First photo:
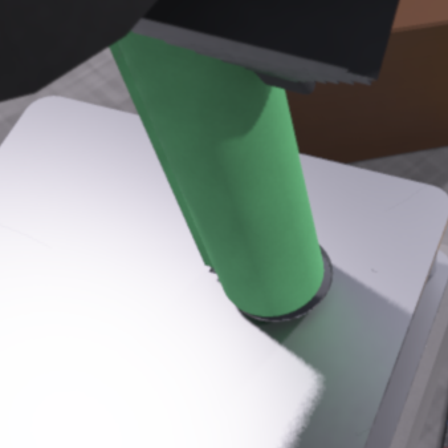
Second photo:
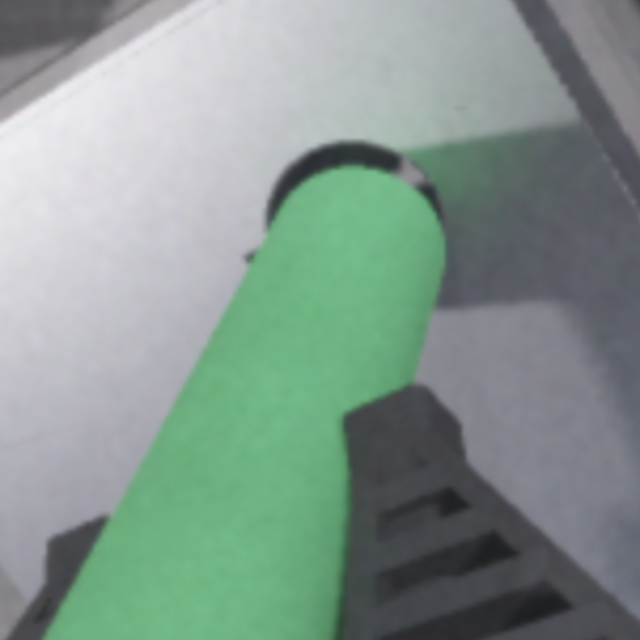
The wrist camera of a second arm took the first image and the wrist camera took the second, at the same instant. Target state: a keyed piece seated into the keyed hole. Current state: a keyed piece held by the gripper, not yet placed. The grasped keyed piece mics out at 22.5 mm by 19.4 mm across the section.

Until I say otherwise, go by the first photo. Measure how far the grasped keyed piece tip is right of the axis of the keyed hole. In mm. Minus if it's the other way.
-1

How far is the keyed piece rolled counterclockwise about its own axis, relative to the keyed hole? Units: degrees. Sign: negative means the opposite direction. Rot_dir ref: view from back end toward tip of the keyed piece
-1.4

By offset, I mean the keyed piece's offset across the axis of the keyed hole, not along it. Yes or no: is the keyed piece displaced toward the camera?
Yes

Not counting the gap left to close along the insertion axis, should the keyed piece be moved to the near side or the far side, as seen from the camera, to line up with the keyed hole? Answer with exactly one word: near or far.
far
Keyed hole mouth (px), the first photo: (279, 275)
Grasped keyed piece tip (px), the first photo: (273, 275)
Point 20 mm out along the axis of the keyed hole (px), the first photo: (258, 209)
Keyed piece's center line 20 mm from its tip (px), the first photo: (251, 207)
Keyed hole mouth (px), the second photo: (354, 226)
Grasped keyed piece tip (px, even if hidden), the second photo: (358, 246)
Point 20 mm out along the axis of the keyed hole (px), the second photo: (325, 295)
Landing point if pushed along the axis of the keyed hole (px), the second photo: (361, 239)
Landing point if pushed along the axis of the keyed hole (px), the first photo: (275, 282)

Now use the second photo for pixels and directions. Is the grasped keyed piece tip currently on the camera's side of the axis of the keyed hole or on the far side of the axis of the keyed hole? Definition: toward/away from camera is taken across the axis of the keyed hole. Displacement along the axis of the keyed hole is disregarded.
Far side

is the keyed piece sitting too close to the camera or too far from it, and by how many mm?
too far from the camera, 1 mm
